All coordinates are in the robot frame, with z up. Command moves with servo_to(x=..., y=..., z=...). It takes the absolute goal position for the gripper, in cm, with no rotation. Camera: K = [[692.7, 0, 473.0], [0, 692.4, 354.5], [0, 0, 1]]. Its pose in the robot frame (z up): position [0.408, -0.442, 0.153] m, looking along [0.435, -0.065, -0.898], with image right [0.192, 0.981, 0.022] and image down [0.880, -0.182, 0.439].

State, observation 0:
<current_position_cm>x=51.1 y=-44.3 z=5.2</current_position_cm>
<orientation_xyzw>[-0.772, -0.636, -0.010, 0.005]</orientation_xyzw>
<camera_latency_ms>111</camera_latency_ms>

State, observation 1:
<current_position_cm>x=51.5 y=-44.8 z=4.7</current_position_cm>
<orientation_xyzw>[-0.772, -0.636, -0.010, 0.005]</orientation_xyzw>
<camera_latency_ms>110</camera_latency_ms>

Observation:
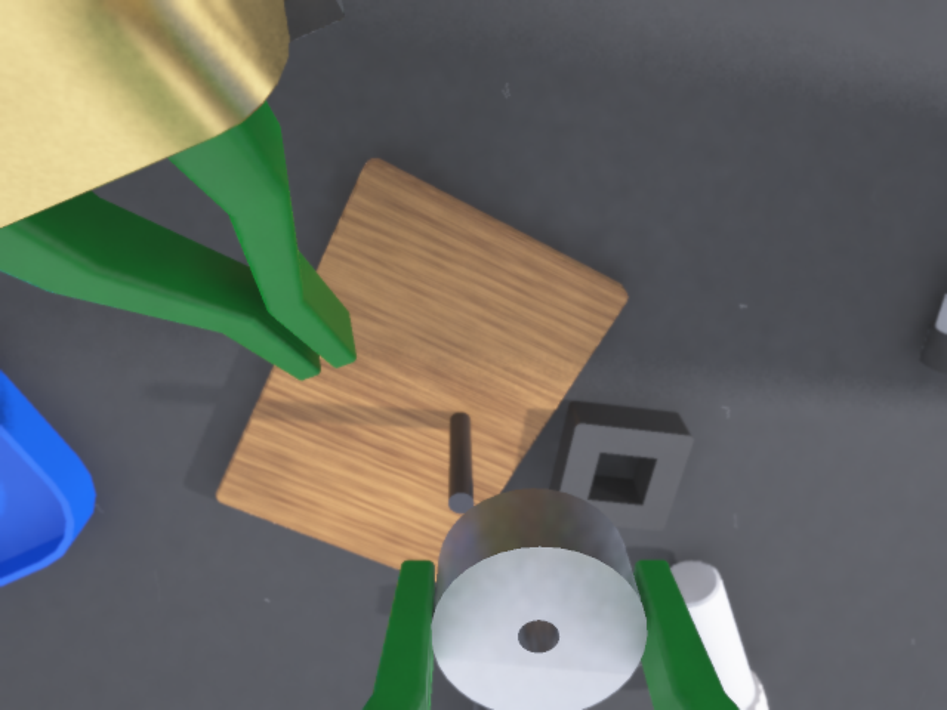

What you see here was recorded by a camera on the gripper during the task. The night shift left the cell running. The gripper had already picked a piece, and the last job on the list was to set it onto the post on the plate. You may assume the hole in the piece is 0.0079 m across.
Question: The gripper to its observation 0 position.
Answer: servo_to(x=51.1, y=-44.3, z=5.2)

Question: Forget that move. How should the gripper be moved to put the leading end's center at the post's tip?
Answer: servo_to(x=52.3, y=-46.5, z=1.0)
